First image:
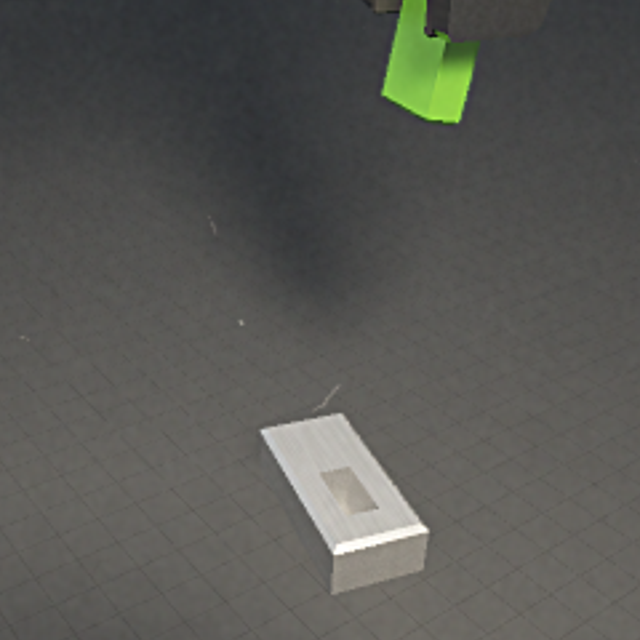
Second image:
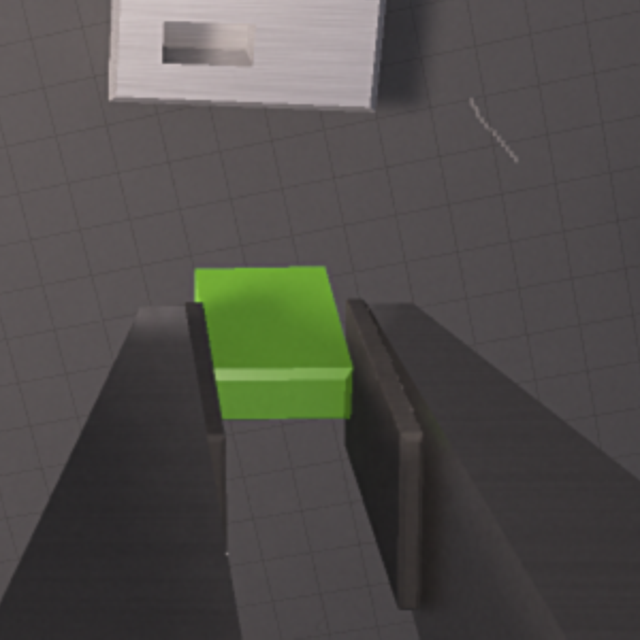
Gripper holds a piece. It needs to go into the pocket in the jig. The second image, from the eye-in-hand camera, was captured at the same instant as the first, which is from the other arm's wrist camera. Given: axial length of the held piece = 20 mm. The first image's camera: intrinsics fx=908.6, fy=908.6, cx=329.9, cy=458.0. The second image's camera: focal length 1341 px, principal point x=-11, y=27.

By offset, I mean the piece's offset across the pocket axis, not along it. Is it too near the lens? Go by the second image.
No
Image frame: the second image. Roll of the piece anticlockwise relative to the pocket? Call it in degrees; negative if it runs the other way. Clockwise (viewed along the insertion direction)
4.3
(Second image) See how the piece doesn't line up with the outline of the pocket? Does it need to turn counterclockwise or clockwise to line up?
clockwise
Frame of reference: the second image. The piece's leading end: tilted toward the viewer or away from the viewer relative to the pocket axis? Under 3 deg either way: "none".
toward
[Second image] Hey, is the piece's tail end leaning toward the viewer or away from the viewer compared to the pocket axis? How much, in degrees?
away, 10.0 deg
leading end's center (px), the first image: x=418, y=112
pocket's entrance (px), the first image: x=348, y=490
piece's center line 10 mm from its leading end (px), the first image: x=433, y=53
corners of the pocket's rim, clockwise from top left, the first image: x=318, y=473, x=349, y=466, x=378, y=508, x=346, y=516
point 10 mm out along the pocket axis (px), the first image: x=350, y=455
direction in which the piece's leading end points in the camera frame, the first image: [-0.20, 0.83, 0.52]
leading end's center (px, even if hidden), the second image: x=258, y=287
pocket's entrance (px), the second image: x=208, y=43
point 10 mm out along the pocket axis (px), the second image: x=212, y=58
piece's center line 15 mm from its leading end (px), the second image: x=274, y=367
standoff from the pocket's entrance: 84.2 mm
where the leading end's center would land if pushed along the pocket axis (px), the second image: x=207, y=88
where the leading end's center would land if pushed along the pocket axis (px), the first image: x=380, y=482
